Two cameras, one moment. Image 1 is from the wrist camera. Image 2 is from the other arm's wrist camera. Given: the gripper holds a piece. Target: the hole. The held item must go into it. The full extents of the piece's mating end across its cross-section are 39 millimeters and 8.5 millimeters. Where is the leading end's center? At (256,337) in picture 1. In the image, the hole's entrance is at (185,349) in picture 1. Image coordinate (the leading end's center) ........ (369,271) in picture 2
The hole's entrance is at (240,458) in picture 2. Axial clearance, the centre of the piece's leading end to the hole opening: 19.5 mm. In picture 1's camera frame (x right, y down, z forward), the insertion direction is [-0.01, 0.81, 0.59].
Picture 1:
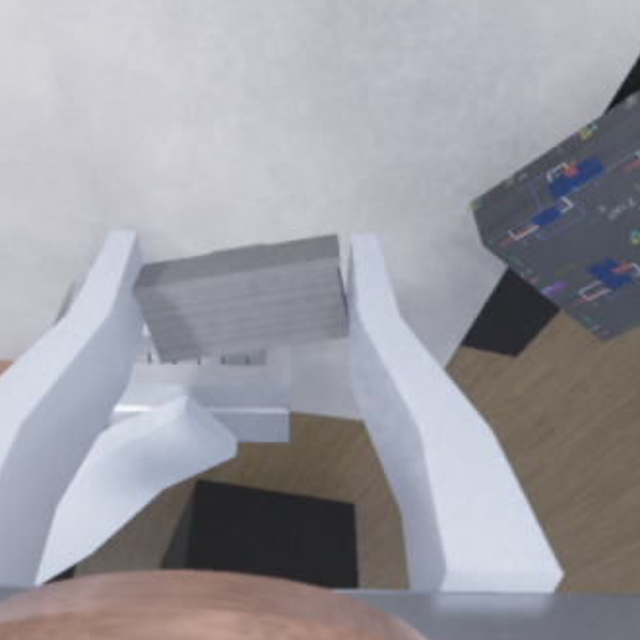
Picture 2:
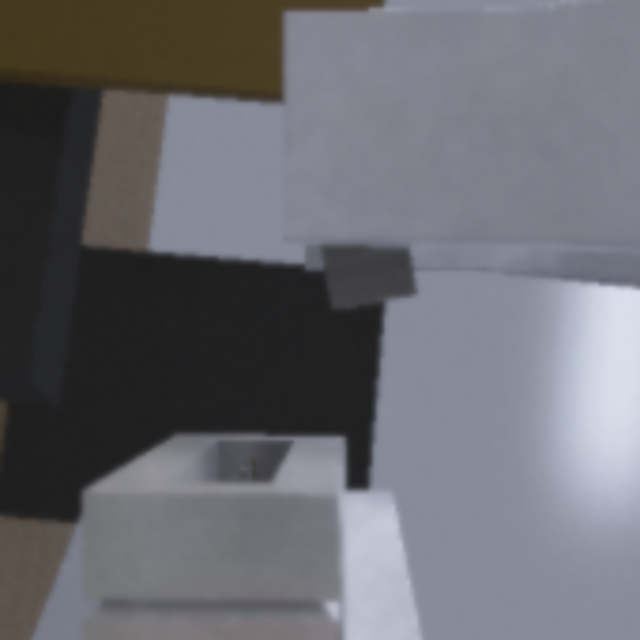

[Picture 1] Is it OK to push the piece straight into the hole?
Not yet. Tilt the piece's back end 9.8 degrees right and 12.8 degrees towards the camera, pivoting on its leading end. Move the piece 15.8 mm left and 15.9 mm away from the camera. Then push it straight in.
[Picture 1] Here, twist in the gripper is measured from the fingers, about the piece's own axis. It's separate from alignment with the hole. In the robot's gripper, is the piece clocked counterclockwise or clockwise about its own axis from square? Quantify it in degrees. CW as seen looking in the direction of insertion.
clockwise, 1.1 degrees
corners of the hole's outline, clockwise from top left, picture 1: (108,334), (267,336), (265,365), (99,363)
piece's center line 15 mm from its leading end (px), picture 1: (239,277)
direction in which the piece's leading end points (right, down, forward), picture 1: [0.20, 0.89, 0.42]
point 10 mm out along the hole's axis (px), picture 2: (240,357)
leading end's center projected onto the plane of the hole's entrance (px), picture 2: (367,442)
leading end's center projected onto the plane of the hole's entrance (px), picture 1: (258,396)
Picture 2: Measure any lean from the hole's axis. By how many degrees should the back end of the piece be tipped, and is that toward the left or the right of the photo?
11.0°, toward the right.
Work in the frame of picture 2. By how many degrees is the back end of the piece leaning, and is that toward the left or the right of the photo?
11.0°, toward the left.
